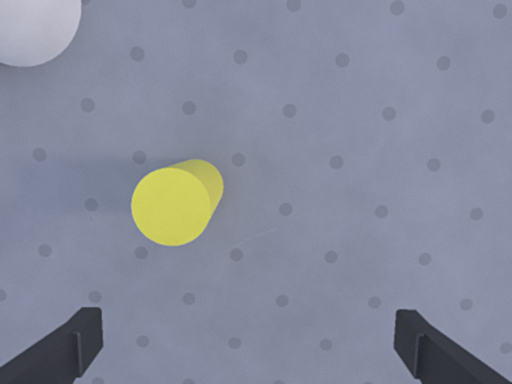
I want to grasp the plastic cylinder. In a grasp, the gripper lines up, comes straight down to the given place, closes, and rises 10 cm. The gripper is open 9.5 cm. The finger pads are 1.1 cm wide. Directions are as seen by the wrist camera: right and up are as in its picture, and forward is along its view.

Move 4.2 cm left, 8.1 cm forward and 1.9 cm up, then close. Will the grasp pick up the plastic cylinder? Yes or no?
No
